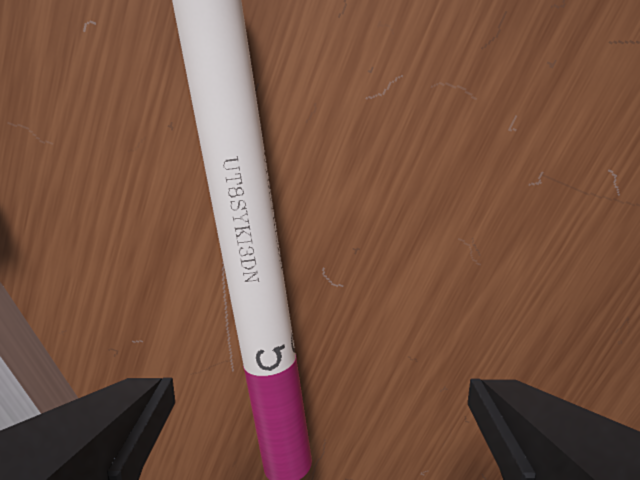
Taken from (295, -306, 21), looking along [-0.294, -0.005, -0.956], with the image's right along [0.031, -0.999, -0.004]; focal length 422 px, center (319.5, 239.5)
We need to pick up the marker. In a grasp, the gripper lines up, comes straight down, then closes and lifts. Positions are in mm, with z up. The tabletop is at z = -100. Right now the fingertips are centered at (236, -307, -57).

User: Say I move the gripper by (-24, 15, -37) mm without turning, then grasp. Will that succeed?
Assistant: Yes

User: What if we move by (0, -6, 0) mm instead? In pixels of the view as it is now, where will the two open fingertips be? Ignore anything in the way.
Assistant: (201, 390) and (495, 391)

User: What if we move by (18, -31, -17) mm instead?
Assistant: (319, 288) and (581, 289)

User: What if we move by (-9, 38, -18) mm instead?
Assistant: (54, 373) and (296, 374)
